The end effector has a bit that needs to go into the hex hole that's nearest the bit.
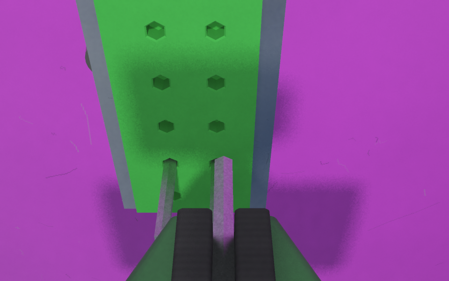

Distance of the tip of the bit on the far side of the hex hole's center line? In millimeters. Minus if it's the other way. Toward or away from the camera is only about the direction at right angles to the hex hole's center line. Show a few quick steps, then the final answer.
Tip at (223, 162), hex hole at (216, 83)
Gap along the axis ≈ 28.1 mm
Pushed straight in, it lands at (223, 80)
Its miss has a component of 3.3 px toward the camera
Scale that way ≈ 3.33 px/mm
Offset = 3.3 / 3.33 = 1.0 mm
Answer: -1.0
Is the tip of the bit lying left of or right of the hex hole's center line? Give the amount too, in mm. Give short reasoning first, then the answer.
Tip at (223, 162), hex hole at (216, 83)
Gap along the axis ≈ 28.1 mm
Pushed straight in, it lands at (223, 80)
Its miss has a component of 7.3 px right
Scale that way ≈ 4.05 px/mm
Offset = 7.3 / 4.05 = 1.8 mm
Answer: right, 1.8 mm
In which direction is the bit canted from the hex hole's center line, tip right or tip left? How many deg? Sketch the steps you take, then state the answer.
Tip at (223, 162)
20 mm back along its center line: (223, 246)
If it were straight, that would be at (223, 246)
The difference has a component of 0.0 px left
At about 5.9 px/mm, that's 0.0 / 5.9 = 0.0 mm
Its back end leans asin(0.0 / 20) = 0° that way
Answer: 0°
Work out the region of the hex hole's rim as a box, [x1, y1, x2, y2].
[207, 76, 224, 90]
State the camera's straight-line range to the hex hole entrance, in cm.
11.4 cm
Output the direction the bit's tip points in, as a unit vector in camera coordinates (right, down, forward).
[0.00, -0.68, 0.73]
